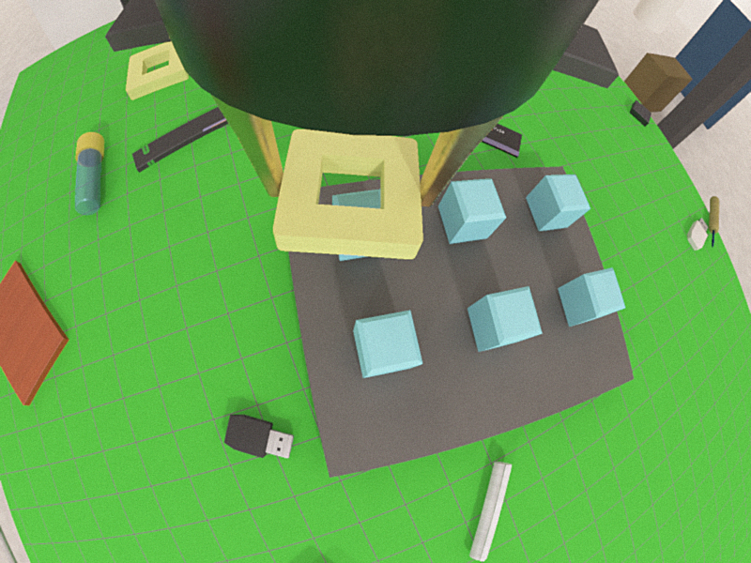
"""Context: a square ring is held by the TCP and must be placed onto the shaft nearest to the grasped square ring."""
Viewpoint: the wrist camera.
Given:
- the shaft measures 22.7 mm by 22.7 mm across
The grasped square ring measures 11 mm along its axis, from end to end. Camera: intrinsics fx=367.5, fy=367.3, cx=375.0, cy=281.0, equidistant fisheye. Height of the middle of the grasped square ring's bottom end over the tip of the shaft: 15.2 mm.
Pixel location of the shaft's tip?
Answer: (361, 211)
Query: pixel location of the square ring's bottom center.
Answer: (350, 197)
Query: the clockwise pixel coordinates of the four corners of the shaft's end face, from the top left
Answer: (337, 196), (378, 191), (386, 227), (344, 233)
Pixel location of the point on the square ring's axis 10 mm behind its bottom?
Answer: (351, 182)
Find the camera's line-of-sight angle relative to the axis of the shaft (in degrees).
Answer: 28
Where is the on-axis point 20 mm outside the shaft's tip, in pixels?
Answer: (365, 187)
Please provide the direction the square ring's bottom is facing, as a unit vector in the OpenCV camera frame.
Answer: [-0.12, 0.39, 0.91]
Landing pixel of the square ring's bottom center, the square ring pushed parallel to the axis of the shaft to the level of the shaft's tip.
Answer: (348, 215)
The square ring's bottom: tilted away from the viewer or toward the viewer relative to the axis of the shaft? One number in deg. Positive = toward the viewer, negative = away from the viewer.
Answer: 6
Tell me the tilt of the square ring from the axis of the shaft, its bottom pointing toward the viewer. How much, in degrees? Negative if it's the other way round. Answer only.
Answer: 6
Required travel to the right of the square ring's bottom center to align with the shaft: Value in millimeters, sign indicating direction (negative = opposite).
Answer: 6
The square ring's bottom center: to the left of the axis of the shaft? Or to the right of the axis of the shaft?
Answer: left
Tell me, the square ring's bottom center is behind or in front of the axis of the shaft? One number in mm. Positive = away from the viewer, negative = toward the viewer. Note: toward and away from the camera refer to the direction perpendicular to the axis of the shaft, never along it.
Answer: -3
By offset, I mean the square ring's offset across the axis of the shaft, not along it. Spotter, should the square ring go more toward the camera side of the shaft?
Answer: No
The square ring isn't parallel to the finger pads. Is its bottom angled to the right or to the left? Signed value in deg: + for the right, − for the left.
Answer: -1
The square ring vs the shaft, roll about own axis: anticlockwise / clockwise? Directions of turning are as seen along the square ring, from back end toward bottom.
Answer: clockwise
